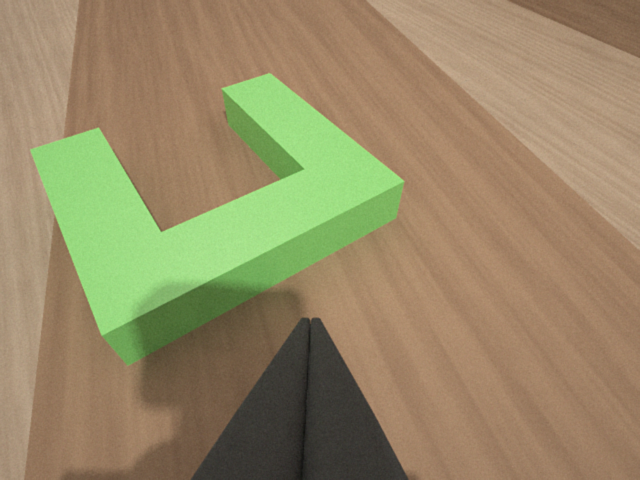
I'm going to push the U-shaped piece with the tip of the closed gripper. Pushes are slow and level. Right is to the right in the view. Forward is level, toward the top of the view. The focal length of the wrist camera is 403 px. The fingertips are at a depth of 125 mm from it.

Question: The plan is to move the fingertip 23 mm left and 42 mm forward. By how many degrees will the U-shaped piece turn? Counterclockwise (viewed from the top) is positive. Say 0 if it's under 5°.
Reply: 0
